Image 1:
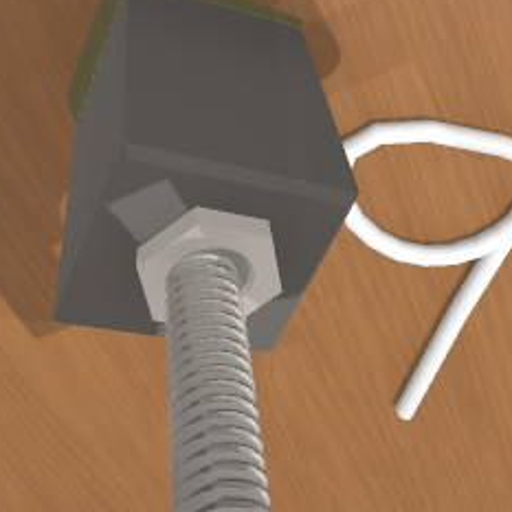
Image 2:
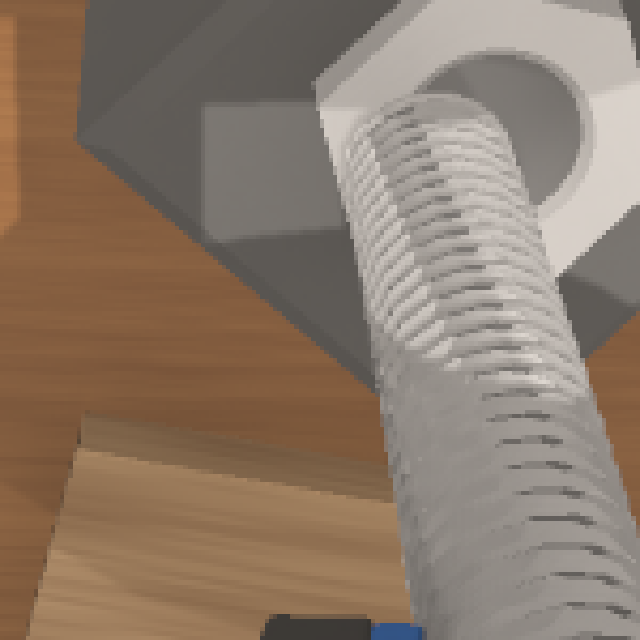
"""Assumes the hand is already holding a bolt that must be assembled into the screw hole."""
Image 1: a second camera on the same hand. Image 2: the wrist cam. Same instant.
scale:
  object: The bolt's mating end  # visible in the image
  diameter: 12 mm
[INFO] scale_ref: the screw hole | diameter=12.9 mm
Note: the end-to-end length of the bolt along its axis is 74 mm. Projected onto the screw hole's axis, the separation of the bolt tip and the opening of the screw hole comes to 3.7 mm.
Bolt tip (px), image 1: (202, 278)
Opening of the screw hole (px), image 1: (211, 280)
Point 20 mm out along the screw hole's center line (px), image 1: (222, 388)
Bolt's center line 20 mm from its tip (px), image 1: (211, 392)
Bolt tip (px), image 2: (429, 166)
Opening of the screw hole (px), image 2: (494, 143)
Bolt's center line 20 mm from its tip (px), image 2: (465, 317)
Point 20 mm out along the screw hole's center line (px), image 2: (538, 287)
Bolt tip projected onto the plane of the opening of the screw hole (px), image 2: (423, 142)
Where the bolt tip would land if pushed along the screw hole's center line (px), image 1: (200, 260)
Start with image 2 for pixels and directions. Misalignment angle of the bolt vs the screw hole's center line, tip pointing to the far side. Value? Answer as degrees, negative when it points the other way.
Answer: 0
